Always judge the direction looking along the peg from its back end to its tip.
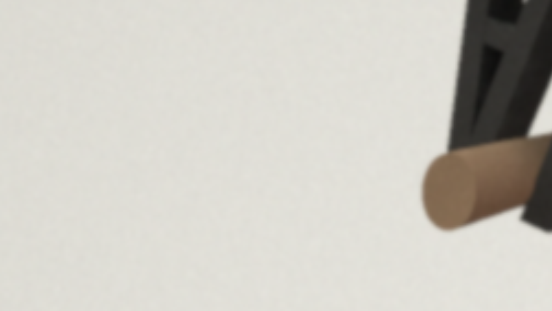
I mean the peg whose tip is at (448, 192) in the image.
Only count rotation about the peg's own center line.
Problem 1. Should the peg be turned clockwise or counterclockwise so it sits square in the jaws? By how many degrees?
18.4 degrees counterclockwise
